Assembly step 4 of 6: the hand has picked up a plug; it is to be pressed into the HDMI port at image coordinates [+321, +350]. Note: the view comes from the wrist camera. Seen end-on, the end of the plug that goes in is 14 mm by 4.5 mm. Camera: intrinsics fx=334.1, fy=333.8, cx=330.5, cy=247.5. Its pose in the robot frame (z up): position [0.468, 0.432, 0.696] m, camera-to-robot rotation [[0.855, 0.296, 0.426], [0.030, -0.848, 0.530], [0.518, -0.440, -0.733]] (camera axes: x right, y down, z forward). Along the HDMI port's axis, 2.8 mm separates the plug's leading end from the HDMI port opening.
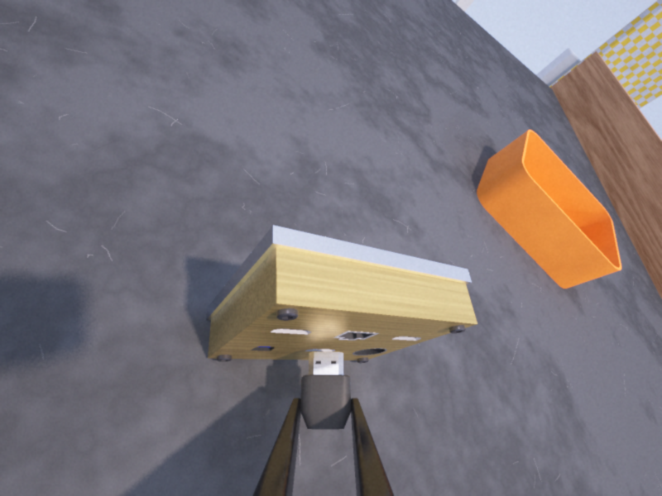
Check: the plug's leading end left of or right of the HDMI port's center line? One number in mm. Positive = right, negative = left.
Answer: 1.9

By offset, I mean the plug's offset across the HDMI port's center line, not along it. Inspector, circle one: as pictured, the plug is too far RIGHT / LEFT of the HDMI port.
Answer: Right

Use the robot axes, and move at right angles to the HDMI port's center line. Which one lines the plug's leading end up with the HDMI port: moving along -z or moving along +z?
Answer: -z

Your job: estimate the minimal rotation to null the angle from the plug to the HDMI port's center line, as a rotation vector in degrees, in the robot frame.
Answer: [-3, 0, 4]

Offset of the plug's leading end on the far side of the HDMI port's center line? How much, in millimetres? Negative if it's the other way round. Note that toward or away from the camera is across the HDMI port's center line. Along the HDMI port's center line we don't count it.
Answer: -9.3

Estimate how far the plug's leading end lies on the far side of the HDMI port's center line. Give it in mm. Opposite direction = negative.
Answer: -9.3

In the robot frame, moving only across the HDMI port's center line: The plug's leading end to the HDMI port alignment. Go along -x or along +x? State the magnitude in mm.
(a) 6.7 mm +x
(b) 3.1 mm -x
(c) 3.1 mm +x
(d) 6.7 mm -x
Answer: c

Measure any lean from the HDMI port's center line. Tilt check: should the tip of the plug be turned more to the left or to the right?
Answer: left

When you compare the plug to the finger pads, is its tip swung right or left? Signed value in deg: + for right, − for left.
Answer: 0

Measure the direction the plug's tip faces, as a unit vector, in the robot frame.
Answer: [-0.07, 1.00, 0.06]

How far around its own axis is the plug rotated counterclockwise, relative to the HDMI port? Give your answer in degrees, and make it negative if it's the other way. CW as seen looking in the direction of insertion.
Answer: 31

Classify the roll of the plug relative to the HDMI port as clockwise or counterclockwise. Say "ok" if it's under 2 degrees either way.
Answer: counterclockwise
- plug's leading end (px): [326, 352]
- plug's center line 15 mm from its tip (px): [325, 392]
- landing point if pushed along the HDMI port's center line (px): [325, 345]
